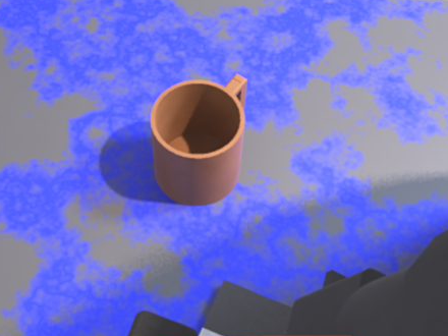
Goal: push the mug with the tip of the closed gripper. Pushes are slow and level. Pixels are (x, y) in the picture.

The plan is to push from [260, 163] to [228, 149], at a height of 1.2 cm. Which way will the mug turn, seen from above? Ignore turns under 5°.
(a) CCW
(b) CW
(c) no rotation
a
